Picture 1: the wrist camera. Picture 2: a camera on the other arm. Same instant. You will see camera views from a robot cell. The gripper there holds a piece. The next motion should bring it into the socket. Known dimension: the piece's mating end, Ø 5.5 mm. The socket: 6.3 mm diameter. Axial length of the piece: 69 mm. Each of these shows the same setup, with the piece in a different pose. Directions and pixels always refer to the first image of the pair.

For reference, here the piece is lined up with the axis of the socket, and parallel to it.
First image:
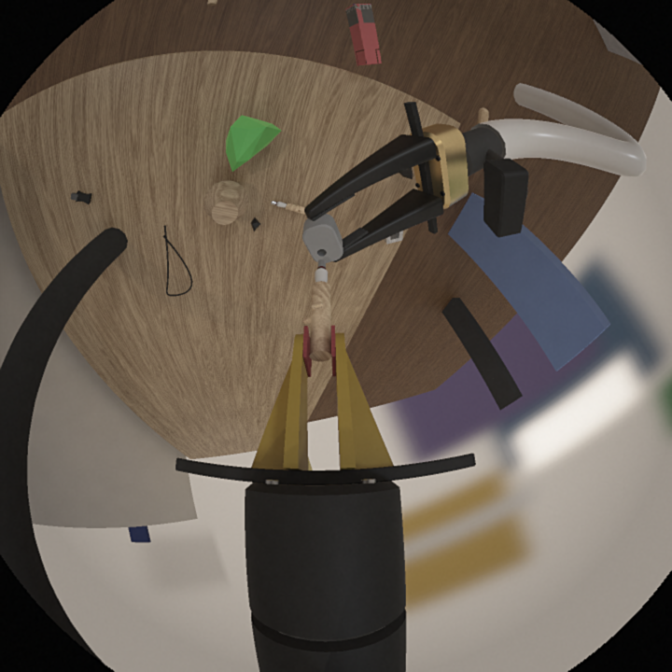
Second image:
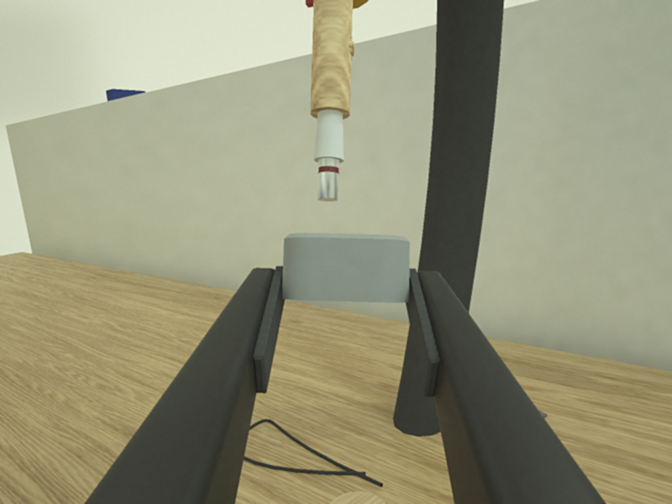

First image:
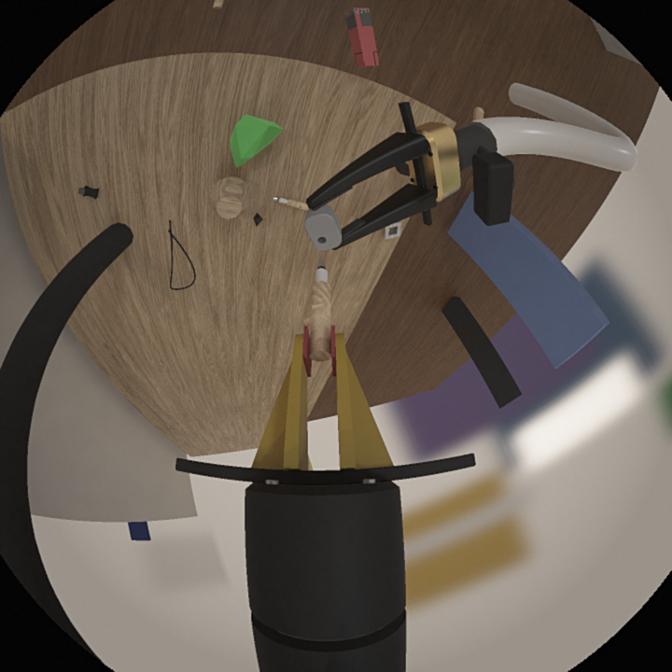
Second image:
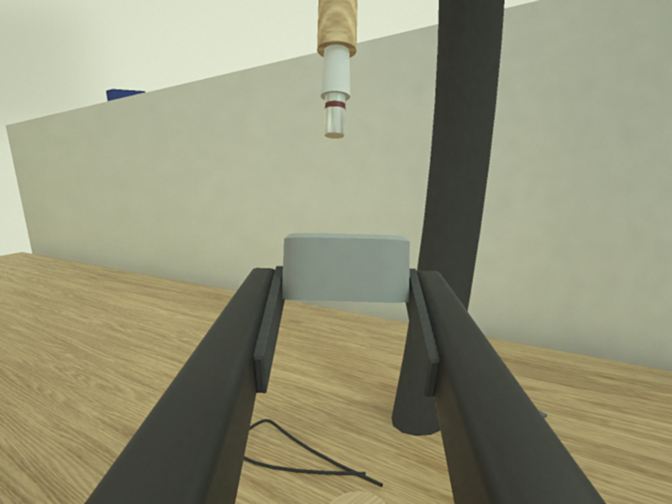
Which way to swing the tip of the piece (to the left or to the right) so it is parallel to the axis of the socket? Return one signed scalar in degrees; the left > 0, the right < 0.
0
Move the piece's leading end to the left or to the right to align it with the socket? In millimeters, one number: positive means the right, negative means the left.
-0.1
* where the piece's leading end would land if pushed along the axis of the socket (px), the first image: (322, 238)
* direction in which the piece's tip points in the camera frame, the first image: [-0.04, -0.83, 0.55]

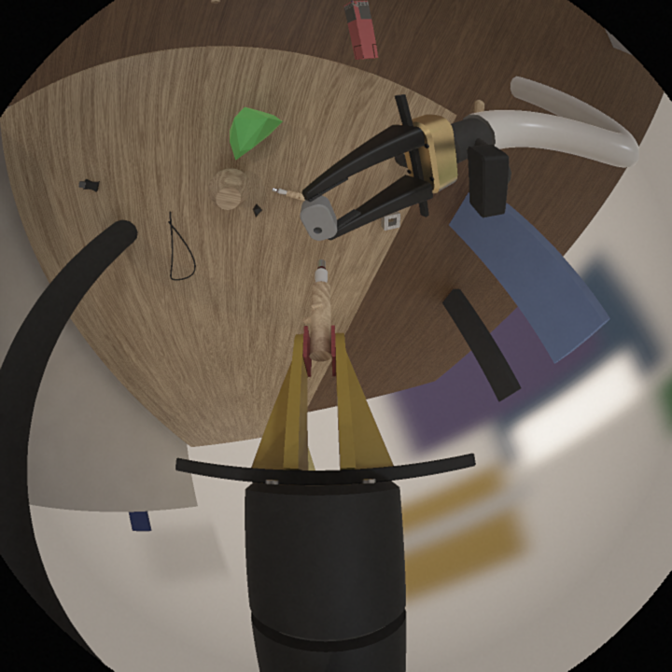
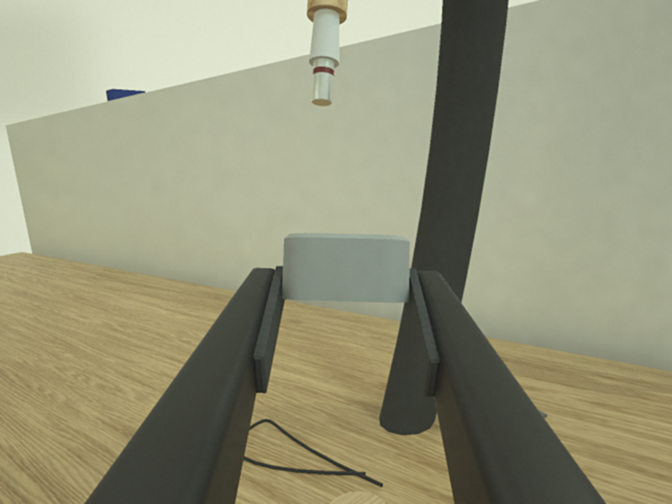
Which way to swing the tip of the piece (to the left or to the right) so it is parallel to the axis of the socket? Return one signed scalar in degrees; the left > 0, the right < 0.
0
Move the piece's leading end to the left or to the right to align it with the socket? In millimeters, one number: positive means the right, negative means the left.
-3.7
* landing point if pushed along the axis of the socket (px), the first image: (322, 231)
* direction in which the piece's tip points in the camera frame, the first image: [-0.04, -0.83, 0.55]
